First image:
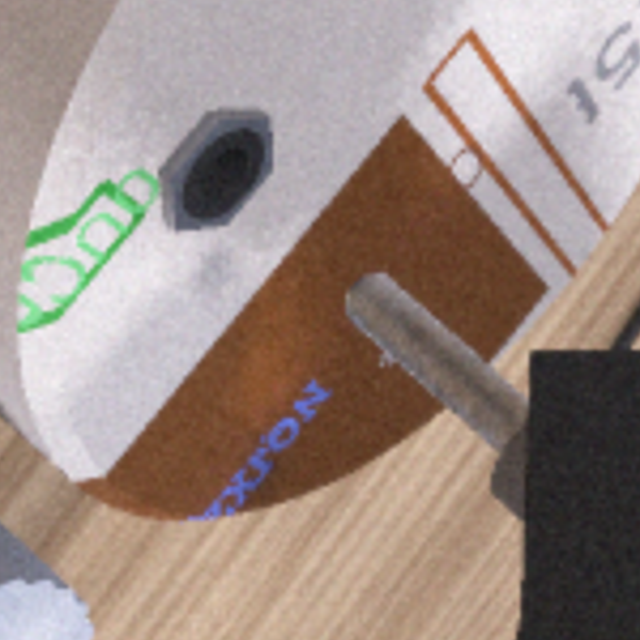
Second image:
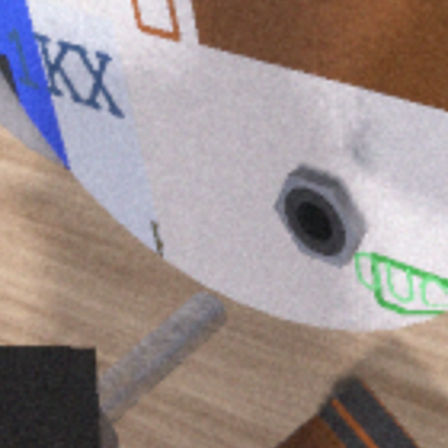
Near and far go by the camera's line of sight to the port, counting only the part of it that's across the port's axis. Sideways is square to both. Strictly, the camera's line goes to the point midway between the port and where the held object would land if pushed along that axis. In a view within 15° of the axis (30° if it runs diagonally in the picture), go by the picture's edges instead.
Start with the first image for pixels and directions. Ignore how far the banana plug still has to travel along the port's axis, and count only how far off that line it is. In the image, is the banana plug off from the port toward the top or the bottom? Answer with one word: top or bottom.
bottom
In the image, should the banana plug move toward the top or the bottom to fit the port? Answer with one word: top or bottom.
top
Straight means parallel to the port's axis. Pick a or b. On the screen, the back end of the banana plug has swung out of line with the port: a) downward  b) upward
a
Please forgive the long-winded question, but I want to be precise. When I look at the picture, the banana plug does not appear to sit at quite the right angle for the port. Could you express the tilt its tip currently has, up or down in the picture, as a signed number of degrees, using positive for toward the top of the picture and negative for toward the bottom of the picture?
+3°
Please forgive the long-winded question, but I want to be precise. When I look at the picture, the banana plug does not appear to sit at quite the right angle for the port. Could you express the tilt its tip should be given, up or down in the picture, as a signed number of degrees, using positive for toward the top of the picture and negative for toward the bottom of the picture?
-3°
